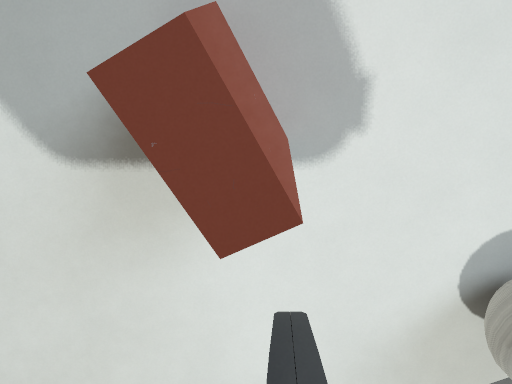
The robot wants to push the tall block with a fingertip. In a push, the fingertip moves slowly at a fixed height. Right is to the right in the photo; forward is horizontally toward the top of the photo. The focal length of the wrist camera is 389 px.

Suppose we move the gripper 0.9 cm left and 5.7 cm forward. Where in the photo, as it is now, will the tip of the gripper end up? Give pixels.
(264, 168)

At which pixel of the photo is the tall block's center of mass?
(217, 115)

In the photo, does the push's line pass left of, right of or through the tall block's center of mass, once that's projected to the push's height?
Right of it

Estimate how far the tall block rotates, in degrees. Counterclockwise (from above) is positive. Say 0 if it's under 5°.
9
